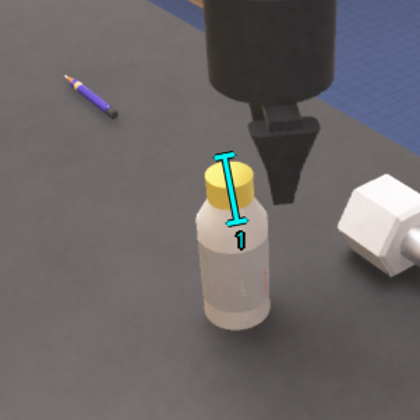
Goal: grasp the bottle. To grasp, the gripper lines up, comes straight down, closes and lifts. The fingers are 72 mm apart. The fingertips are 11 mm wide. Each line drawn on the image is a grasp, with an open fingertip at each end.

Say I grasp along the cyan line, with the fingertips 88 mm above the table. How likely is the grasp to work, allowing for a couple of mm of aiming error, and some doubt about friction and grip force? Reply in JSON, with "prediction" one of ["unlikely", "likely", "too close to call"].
{"prediction": "likely"}
